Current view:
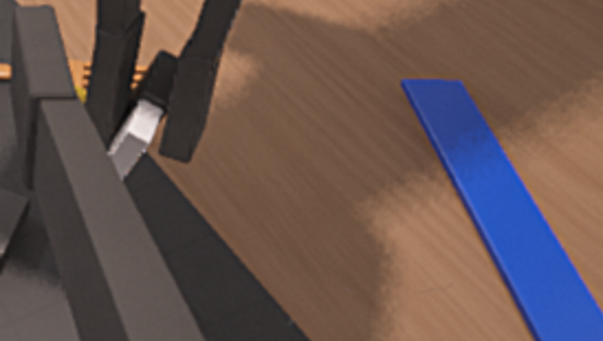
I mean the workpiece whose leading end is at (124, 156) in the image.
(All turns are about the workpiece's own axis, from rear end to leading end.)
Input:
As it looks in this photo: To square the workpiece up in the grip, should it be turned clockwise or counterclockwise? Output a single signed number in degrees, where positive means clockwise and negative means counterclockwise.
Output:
-18
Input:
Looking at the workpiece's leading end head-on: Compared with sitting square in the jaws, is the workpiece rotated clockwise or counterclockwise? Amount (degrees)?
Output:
18 deg clockwise
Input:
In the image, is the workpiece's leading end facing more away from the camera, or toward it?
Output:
toward
